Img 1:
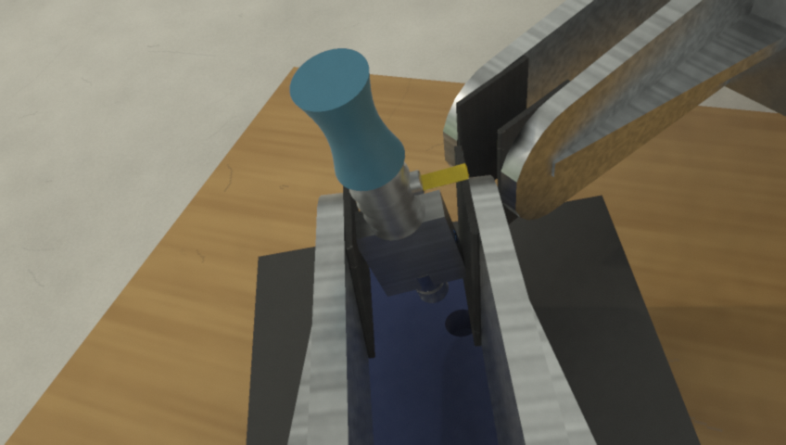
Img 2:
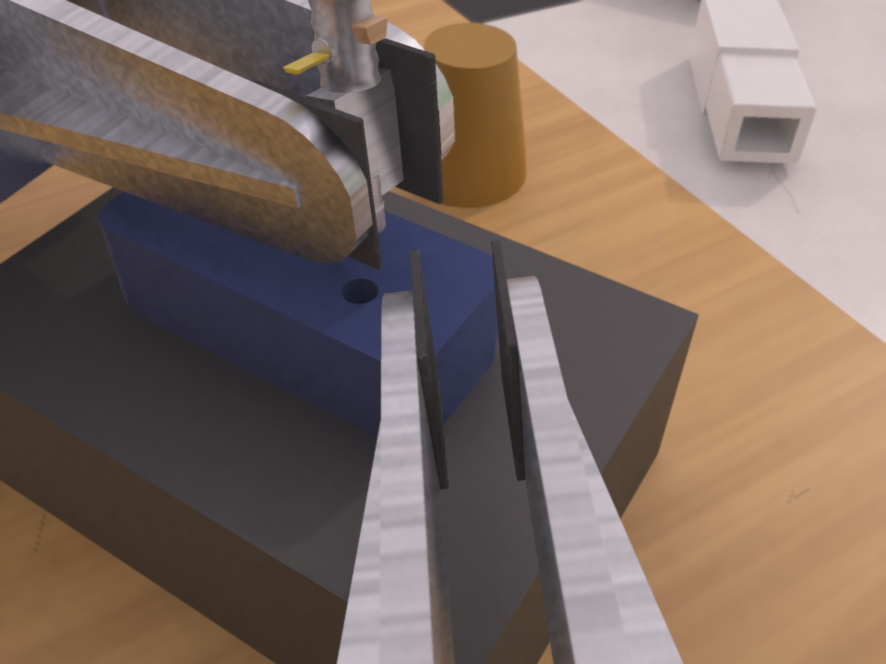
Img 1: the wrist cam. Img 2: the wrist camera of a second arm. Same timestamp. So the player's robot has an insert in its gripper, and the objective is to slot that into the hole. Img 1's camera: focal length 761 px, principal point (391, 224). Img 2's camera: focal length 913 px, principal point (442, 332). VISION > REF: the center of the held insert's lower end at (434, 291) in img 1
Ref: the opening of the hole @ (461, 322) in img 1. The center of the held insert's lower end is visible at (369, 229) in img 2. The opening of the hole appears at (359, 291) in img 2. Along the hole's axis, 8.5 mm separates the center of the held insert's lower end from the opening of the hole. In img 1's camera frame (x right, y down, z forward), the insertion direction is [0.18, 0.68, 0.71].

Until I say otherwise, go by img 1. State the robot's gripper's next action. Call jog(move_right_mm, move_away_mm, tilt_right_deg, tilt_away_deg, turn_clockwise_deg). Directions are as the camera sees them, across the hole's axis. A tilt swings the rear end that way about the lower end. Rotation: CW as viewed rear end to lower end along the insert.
jog(3.0, 0.0, 7, 9, 0)
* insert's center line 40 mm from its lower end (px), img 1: (340, 103)
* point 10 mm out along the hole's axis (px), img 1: (453, 280)
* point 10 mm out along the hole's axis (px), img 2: (355, 233)
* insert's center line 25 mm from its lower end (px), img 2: (344, 36)
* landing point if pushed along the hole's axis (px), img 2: (372, 278)
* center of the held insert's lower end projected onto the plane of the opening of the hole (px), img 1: (442, 326)
